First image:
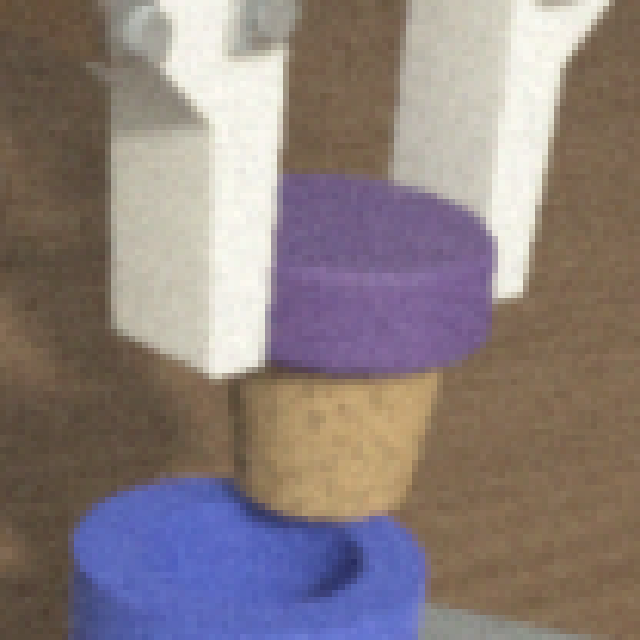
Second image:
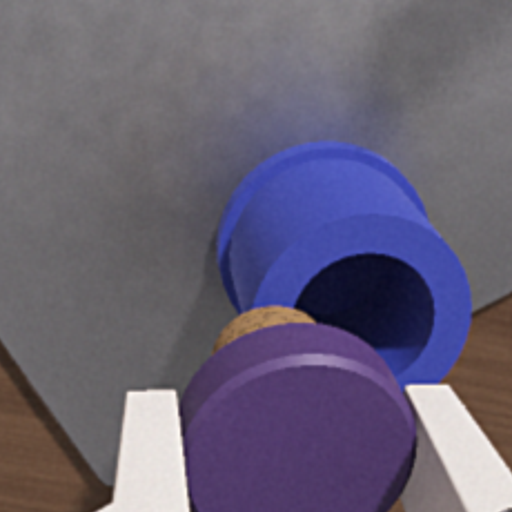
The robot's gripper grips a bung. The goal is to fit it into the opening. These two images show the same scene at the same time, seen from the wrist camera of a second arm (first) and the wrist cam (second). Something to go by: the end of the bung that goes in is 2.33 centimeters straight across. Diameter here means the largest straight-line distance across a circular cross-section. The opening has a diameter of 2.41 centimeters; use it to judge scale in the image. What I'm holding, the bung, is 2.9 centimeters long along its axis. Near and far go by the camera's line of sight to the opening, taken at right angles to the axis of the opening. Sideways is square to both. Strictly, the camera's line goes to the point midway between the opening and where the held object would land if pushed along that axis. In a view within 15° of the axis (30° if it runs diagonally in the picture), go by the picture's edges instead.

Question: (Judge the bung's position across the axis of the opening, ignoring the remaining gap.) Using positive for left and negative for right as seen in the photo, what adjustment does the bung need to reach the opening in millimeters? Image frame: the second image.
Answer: -16.1 mm
